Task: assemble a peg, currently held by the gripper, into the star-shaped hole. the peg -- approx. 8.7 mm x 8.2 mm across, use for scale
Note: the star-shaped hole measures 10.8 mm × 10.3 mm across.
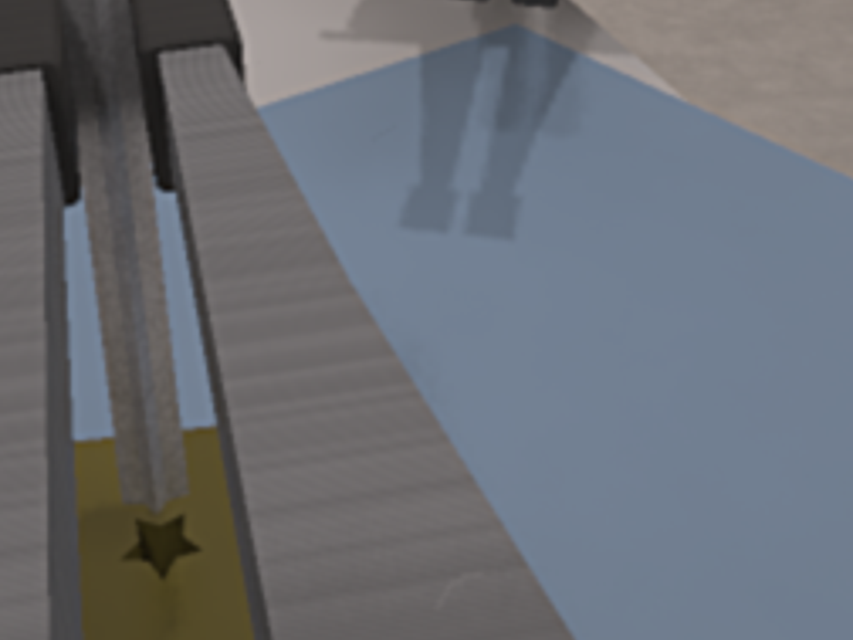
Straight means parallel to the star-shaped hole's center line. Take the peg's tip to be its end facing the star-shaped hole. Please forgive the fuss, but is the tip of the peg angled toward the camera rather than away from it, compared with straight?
Yes
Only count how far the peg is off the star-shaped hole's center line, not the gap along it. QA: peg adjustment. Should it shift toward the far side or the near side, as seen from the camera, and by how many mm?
Near side, 0.9 mm
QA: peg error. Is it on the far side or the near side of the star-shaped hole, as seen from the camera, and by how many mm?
Far side, 0.9 mm
